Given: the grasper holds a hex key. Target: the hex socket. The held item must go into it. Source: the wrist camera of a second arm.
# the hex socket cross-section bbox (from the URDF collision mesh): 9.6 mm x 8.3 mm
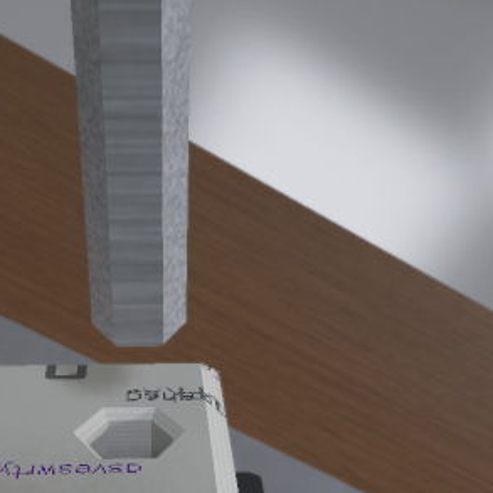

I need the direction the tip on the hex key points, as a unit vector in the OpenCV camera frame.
[0.00, 0.76, 0.65]

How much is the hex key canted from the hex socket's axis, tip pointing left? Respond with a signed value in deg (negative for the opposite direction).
0

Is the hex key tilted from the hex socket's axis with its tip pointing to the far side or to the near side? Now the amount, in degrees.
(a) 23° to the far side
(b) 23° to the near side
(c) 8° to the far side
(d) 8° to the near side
c

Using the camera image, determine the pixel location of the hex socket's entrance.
(129, 431)

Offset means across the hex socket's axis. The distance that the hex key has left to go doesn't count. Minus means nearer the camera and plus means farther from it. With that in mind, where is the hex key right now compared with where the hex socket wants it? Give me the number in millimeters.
-1.5 mm

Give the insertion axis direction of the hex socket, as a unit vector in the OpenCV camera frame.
[0.00, 0.85, 0.53]

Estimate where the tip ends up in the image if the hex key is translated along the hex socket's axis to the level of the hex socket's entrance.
(141, 438)

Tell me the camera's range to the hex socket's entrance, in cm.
9.2 cm

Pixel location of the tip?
(139, 326)

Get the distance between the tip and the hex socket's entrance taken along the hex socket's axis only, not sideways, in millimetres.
12.8

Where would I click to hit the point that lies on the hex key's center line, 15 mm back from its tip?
(135, 178)

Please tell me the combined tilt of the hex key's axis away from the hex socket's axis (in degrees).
8
